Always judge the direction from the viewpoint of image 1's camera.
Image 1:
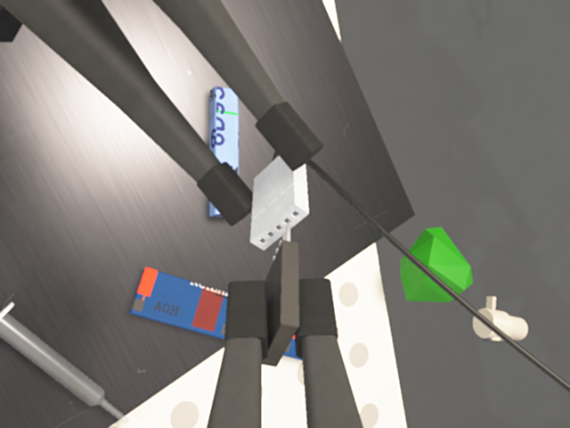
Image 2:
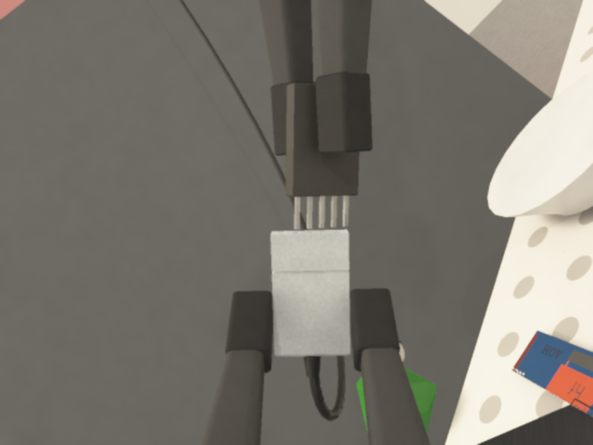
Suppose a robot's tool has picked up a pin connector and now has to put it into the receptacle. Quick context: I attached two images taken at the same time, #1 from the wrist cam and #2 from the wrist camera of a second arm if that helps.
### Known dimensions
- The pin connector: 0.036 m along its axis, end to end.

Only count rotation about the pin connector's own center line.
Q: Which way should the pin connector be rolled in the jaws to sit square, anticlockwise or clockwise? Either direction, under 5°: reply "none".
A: anticlockwise
